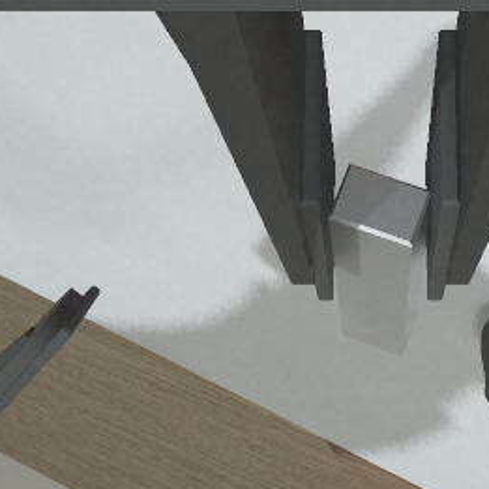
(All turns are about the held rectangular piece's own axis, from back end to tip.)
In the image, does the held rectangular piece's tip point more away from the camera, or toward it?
away
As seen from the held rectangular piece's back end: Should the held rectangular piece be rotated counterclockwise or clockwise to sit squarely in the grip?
counterclockwise
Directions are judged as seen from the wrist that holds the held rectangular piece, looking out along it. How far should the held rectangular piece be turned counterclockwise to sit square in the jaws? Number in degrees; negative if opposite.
20
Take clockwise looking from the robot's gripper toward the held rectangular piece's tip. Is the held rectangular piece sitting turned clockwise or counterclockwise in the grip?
clockwise
